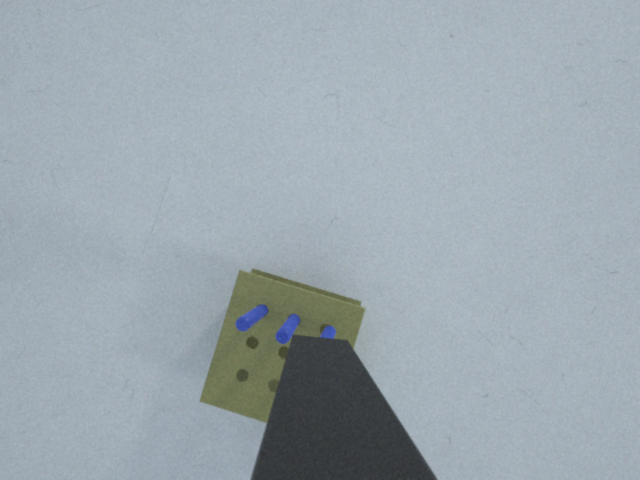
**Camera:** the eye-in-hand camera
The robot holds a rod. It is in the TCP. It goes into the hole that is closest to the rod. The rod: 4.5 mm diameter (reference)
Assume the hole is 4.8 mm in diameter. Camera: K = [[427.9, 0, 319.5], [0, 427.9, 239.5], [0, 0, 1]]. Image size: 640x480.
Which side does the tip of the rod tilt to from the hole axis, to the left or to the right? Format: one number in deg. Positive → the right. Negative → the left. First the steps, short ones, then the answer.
Tip at (330, 331)
10 mm back along its center line: (326, 338)
If it were straight, that would be at (329, 335)
The difference has a component of 3.5 px to the left
At about 2.79 px/mm, that's 3.5 / 2.79 = 1.3 mm
Its back end leans asin(1.3 / 10) = 7° that way, so its tip points to the right
Answer: 7
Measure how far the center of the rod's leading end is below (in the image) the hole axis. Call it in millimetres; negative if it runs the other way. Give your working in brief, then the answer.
Tip at (330, 331), hole at (325, 330)
Gap along the axis ≈ 1.2 mm
Pushed straight in, it lands at (330, 330)
Its miss has a component of 0.2 px toward the bottom of the picture
Scale that way ≈ 2.63 px/mm
Offset = 0.2 / 2.63 = 0.1 mm
Answer: 0.1
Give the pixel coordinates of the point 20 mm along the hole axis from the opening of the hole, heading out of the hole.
(324, 340)
